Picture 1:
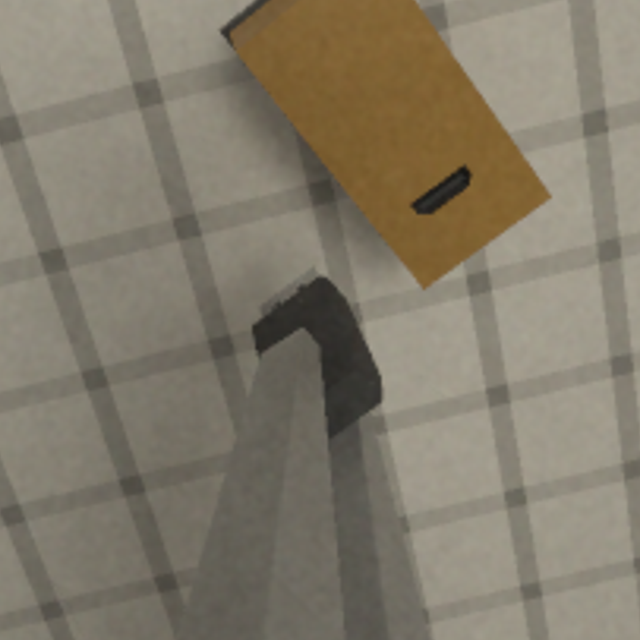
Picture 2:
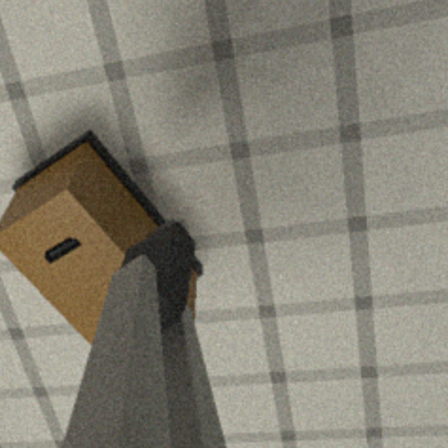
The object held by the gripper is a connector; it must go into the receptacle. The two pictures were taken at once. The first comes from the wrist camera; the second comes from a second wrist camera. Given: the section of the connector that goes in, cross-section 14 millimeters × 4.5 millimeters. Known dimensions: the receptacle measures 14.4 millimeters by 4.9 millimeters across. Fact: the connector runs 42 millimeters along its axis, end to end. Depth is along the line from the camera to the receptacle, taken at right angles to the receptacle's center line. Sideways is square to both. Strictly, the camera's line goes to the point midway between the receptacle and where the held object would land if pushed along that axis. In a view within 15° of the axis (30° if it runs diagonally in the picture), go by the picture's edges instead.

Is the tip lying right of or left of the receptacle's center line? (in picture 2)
Right
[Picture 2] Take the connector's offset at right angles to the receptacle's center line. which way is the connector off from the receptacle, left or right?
right
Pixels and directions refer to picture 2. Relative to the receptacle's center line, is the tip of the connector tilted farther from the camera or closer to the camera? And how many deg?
Farther, 3°
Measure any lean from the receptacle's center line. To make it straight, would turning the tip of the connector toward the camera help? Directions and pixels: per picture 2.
Yes
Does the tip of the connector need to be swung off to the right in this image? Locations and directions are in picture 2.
No.
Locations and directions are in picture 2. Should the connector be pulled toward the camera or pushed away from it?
pushed
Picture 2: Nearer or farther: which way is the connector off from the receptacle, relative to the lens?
Nearer
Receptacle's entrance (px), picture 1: (443, 192)
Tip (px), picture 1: (292, 293)
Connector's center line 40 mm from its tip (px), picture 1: (329, 404)
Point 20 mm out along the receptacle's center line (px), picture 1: (471, 222)
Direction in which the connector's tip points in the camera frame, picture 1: [-0.11, -0.40, 0.91]
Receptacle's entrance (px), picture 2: (61, 249)
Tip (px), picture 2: (164, 231)
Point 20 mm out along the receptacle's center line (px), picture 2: (46, 288)
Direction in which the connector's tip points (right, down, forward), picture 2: [0.21, -0.42, 0.88]
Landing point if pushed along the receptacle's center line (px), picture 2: (167, 210)
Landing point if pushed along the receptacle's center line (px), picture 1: (286, 273)
